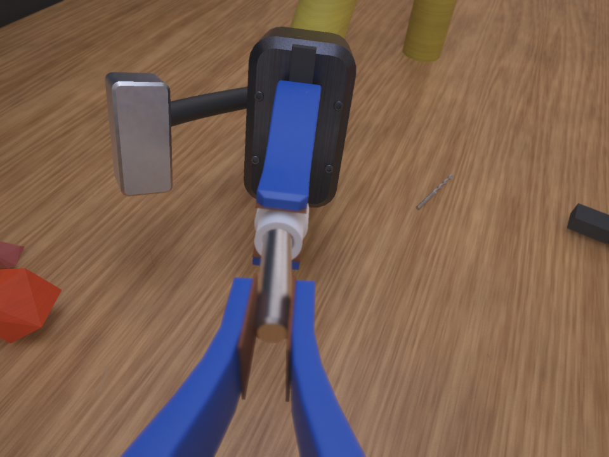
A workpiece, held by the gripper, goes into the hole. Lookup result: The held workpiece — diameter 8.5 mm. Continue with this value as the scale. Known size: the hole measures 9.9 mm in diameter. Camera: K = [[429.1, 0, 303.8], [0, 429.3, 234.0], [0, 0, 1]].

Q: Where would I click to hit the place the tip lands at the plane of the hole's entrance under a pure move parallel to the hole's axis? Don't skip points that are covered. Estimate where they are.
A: [278, 231]
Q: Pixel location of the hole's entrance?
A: [278, 243]
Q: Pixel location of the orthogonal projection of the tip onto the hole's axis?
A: [276, 251]
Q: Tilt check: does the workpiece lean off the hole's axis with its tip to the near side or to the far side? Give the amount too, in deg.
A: near side, 3°
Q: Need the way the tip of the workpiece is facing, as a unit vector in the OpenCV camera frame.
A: [-0.02, -0.58, 0.82]
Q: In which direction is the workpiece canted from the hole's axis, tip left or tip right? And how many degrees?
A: left, 4°
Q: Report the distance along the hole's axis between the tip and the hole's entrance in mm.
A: 4.5 mm
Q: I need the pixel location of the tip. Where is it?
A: [277, 238]
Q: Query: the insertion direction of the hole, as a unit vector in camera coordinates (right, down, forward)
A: [0.04, -0.52, 0.85]
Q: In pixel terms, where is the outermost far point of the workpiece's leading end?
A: [276, 247]
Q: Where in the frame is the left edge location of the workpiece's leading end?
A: [266, 237]
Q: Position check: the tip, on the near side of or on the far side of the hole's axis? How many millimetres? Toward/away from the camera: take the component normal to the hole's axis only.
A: near side, 4.4 mm
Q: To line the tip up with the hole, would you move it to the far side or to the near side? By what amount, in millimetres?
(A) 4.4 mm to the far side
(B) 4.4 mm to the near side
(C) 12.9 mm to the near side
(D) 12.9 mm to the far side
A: A
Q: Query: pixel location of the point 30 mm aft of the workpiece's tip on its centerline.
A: [273, 311]
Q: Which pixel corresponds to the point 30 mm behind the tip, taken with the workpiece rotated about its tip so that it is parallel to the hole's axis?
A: [266, 305]
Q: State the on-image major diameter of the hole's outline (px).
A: 32 px
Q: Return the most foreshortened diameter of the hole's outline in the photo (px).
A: 26 px
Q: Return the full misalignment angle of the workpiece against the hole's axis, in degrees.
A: 5°
